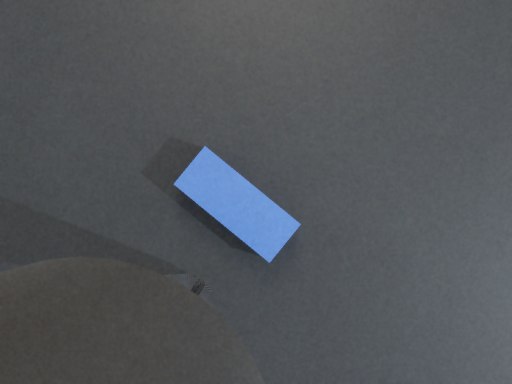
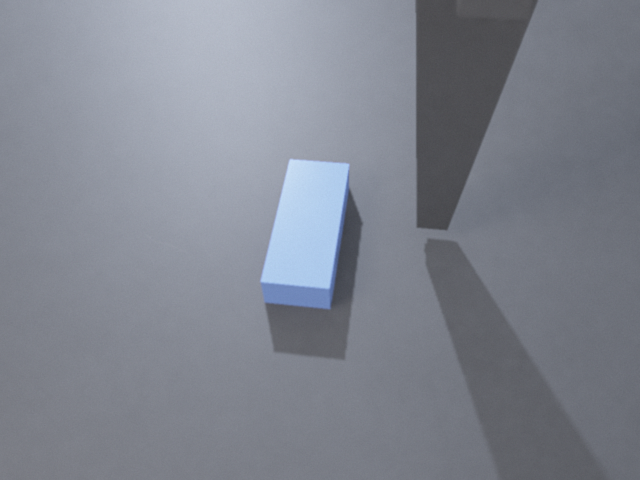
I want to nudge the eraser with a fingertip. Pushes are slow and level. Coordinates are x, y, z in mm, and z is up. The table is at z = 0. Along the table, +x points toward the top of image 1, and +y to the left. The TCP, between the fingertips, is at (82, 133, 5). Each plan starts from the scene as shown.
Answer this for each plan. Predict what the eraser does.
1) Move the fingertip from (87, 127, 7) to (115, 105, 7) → It slides, and turns counterclockwise by about 30° (seen from above).
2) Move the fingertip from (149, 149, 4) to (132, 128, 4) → It slides along with almost no turn.
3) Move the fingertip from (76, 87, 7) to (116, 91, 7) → It slides, and turns counterclockwise by about 15° (seen from above).
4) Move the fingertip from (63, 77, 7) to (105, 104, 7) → It slides along with almost no turn.
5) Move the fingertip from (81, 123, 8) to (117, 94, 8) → It slides, and turns counterclockwise by about 40° (seen from above).
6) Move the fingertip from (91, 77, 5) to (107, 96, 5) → It slides along with almost no turn.
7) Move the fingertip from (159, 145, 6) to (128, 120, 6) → It slides along with almost no turn.
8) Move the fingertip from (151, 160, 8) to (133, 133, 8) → It slides along with almost no turn.
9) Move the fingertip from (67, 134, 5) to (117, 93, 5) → It slides, and turns counterclockwise by about 45° (seen from above).
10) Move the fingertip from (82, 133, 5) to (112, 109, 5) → It slides, and turns counterclockwise by about 20° (seen from above).
